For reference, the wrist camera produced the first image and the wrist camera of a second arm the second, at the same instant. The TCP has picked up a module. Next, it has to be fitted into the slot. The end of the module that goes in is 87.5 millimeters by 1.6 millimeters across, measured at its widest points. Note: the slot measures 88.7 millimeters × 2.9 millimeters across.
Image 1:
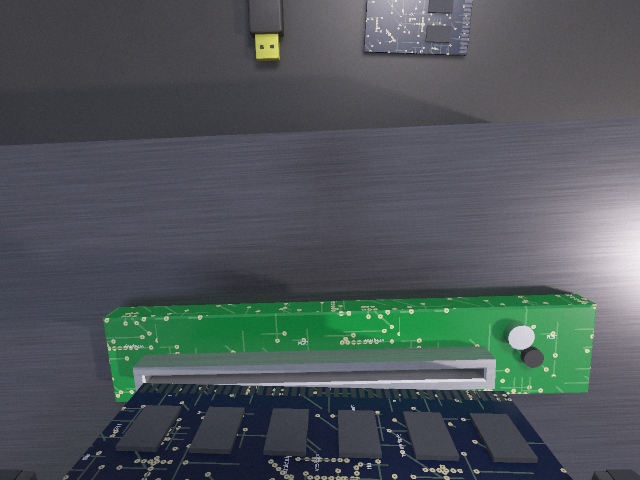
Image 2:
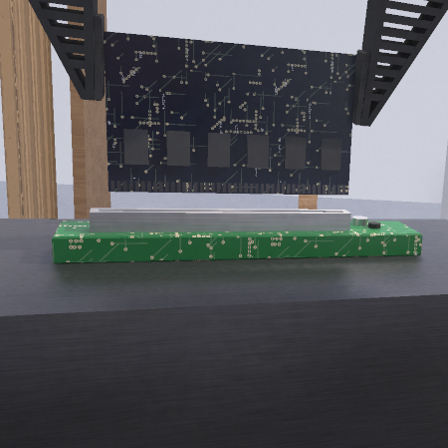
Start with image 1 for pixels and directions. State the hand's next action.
Roll the module 2 degrees counterclockwise, as seen from its tail end. Move the module 2 mm left and 1 mm away from the camera. Then slide it straight in.
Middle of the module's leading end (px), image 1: (320, 389)
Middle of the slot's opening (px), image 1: (311, 378)
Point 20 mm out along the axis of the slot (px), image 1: (308, 431)
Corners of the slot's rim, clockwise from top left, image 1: (147, 376), (481, 369), (480, 379), (148, 386)
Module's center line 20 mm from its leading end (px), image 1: (318, 451)
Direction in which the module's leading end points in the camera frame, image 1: [0.04, -0.19, 0.98]
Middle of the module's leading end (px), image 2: (235, 193)
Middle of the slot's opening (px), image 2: (228, 210)
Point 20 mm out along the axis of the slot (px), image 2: (229, 157)
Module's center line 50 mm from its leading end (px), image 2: (237, 54)
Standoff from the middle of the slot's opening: 7 mm
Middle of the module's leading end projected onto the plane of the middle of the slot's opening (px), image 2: (235, 210)
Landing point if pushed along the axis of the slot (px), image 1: (321, 374)
